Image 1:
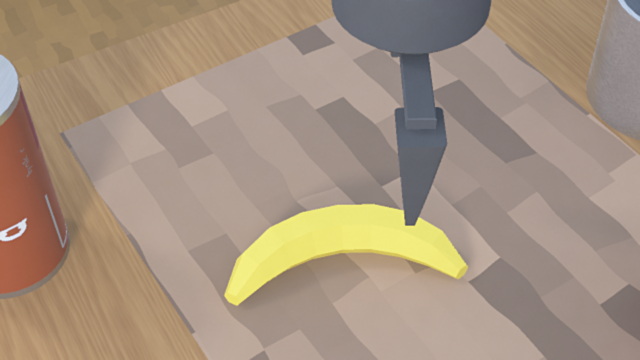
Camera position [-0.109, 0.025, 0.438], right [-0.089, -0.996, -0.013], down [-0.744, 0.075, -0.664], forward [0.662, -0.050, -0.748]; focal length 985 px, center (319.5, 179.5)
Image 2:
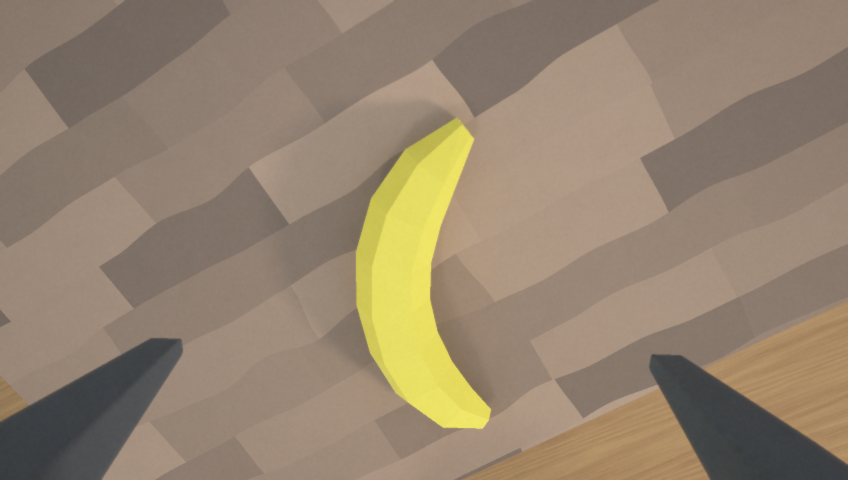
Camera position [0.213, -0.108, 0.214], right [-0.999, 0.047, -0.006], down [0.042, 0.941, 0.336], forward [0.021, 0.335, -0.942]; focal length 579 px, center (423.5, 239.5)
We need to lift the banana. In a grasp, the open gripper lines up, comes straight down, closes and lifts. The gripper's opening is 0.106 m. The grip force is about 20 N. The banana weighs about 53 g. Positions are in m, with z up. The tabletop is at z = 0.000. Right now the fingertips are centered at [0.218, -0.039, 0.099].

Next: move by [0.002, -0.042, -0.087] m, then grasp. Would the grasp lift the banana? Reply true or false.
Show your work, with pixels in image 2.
Open fingertips: [253, 109] and [561, 120]
Their height above the table: 0.012 m
Way in: clear.
Between the pads: nothing. They close 0.006 m to the side of it.
Answer: false
